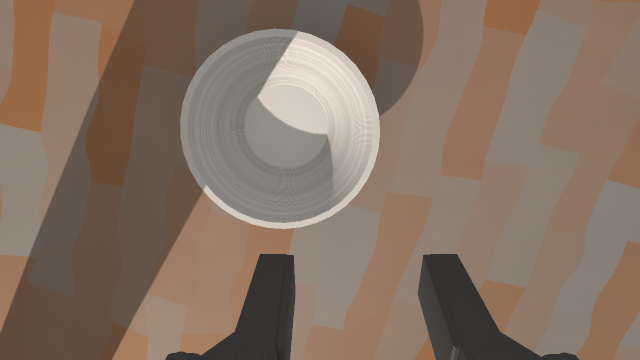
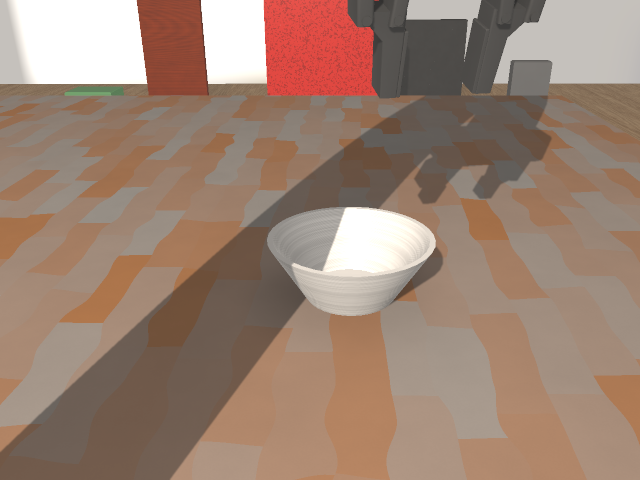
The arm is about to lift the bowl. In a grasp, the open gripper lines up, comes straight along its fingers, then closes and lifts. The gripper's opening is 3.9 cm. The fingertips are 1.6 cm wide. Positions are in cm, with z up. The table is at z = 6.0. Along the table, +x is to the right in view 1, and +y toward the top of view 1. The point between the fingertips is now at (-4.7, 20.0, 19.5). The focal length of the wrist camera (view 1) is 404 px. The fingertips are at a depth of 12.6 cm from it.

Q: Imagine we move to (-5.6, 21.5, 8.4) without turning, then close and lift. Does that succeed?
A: No

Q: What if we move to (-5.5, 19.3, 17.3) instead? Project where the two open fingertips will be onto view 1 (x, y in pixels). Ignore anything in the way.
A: (276, 264) and (382, 264)

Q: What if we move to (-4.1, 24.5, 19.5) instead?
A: (312, 129) and (449, 129)
